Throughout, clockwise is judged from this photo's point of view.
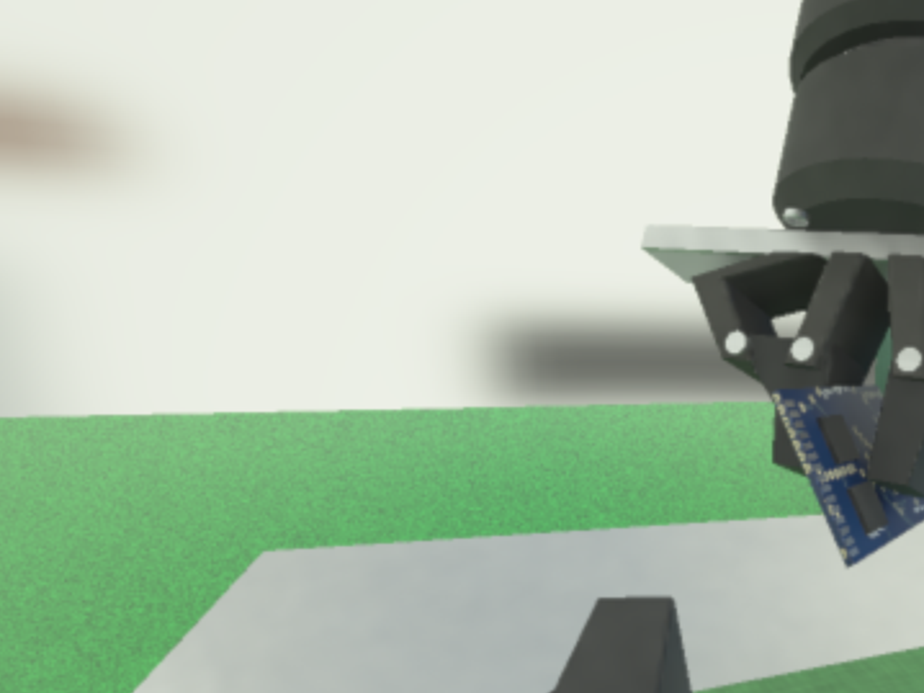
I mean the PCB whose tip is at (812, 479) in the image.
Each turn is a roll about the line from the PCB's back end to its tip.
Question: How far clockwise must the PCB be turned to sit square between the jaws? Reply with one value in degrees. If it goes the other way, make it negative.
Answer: 31
